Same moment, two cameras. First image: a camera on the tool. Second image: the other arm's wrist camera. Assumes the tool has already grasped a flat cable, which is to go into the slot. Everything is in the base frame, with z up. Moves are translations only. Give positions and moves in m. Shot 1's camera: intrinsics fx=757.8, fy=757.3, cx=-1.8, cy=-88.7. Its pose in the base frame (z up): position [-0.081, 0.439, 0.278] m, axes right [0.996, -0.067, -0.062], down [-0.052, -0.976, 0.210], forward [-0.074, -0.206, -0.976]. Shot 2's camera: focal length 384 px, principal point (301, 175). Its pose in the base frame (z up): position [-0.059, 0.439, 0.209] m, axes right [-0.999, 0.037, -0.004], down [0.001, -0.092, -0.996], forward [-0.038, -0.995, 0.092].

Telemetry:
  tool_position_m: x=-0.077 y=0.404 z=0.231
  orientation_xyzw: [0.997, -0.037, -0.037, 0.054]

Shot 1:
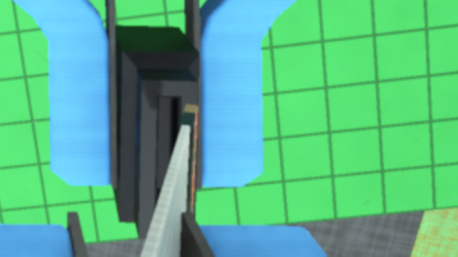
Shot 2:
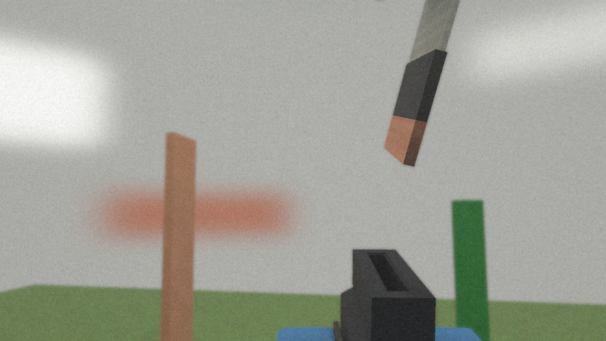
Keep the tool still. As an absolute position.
x=-0.077 y=0.404 z=0.231
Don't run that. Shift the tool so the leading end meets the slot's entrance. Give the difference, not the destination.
x=0.000 y=-0.006 z=-0.012
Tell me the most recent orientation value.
[0.997, -0.037, -0.037, 0.054]
